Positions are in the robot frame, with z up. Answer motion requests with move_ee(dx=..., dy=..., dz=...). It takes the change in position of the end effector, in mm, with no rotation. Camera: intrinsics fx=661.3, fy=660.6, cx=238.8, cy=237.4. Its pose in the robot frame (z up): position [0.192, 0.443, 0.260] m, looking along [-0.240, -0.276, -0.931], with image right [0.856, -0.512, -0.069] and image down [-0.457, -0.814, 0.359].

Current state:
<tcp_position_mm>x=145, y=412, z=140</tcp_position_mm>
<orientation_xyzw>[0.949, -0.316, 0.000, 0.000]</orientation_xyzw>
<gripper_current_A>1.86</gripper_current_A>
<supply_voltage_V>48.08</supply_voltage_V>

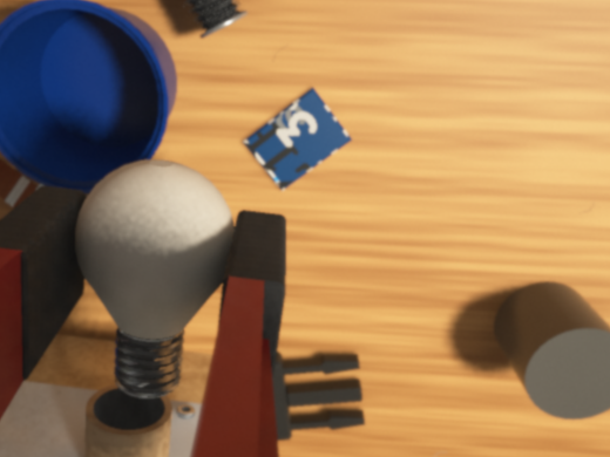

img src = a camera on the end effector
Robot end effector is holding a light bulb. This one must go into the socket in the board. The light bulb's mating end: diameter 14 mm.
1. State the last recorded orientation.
[0.949, -0.316, 0.000, 0.000]
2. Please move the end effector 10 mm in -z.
move_ee(dx=0, dy=0, dz=-10)
